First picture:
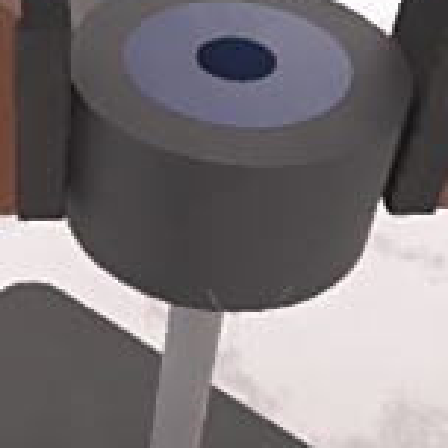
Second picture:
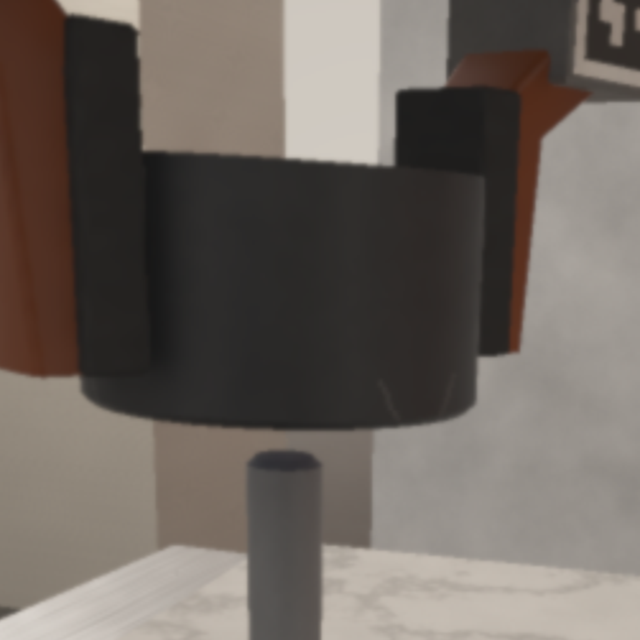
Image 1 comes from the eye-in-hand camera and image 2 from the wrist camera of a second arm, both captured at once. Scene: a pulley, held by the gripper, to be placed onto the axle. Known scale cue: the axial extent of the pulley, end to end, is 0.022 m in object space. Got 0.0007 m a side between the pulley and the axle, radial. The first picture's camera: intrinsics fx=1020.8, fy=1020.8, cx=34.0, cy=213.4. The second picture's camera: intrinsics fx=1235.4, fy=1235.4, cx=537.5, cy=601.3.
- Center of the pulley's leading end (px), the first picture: (213, 206)
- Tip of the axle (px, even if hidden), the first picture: (207, 237)
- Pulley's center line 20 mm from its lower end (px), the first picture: (234, 70)
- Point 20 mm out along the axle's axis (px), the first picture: (228, 109)
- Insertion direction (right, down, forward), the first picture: [0.00, 0.74, 0.67]
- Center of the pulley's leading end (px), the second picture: (284, 400)
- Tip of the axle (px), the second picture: (284, 455)
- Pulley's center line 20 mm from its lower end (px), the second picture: (283, 183)
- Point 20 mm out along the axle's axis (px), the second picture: (283, 243)
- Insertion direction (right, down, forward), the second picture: [-0.06, 0.96, 0.29]
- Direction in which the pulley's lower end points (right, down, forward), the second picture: [-0.06, 0.96, 0.29]
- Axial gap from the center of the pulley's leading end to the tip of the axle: 5.4 mm
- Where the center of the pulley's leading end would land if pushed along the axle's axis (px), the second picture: (284, 455)
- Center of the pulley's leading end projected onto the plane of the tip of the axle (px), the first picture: (208, 237)
